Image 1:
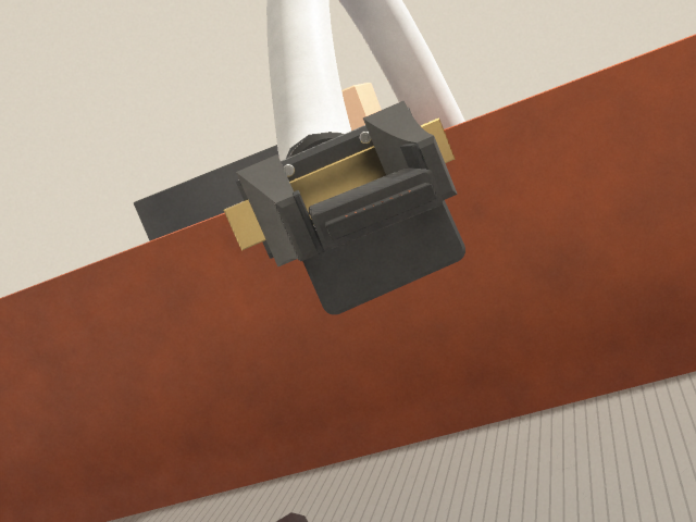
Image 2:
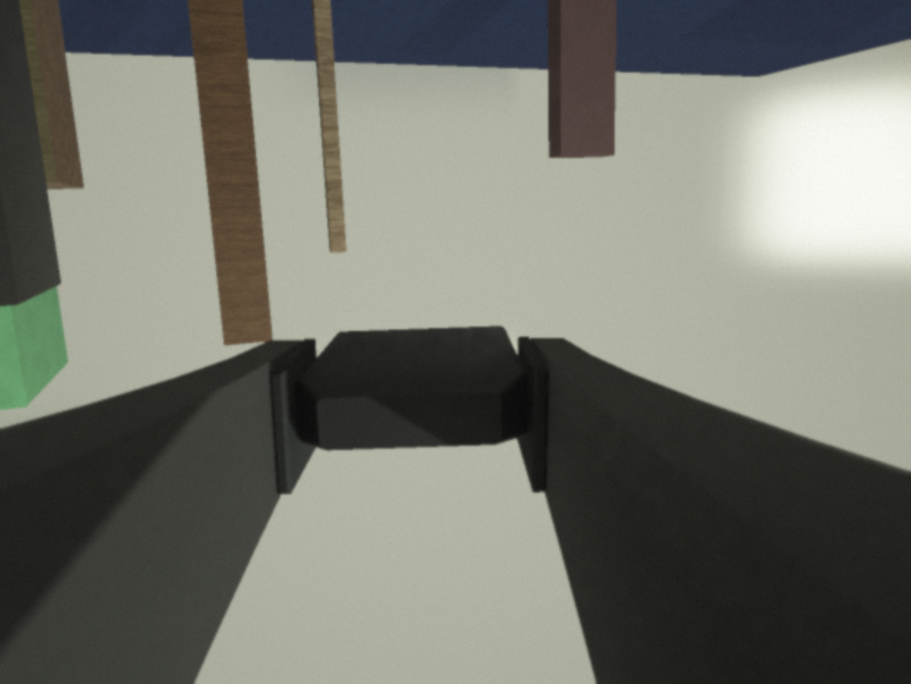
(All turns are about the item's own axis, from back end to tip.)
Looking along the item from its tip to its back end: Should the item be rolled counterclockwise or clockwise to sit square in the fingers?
counterclockwise
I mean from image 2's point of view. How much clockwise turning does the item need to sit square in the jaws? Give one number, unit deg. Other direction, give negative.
2
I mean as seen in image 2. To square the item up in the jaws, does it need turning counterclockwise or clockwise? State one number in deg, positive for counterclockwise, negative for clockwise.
-2
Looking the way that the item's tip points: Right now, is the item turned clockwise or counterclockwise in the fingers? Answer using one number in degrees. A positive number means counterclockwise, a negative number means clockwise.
2
